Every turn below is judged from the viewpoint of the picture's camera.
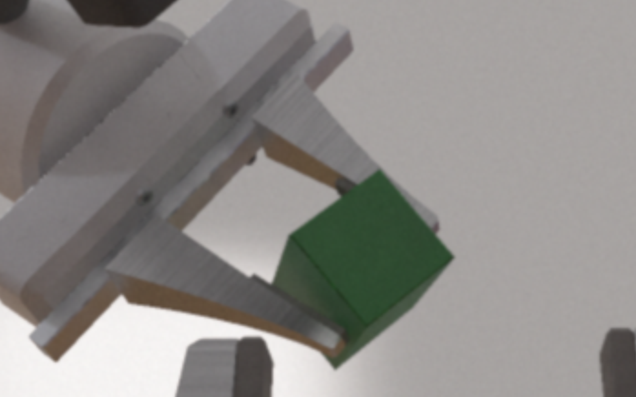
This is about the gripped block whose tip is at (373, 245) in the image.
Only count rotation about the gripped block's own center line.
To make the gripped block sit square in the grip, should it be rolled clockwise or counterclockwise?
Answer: counterclockwise
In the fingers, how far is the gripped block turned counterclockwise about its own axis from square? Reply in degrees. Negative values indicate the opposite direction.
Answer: -11.9
